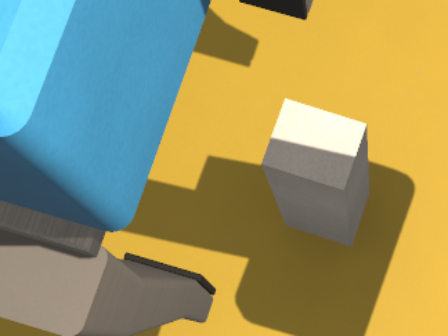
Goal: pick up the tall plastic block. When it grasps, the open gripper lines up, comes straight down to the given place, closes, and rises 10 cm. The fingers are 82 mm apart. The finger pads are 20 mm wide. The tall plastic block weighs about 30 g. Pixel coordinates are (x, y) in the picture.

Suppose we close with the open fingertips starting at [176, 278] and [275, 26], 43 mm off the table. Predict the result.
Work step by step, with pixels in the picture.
Way in: clear.
Between the pads: nothing. They close 7 mm to the side of it.
Answer: The fingers miss it, and close on air.
